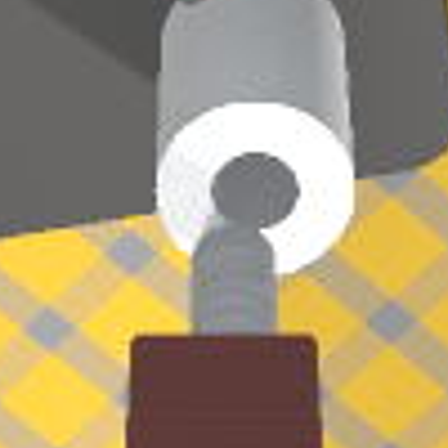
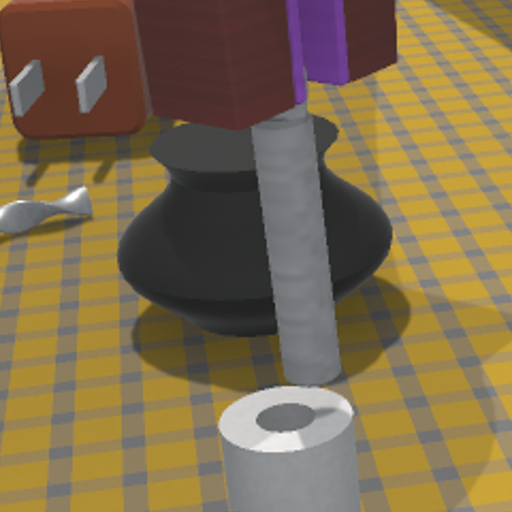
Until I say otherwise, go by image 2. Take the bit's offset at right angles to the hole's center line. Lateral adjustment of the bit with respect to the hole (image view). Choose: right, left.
Left
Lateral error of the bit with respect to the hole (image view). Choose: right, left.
Right
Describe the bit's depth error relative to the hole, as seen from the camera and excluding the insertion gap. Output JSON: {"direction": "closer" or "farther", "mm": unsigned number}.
{"direction": "farther", "mm": 1.2}
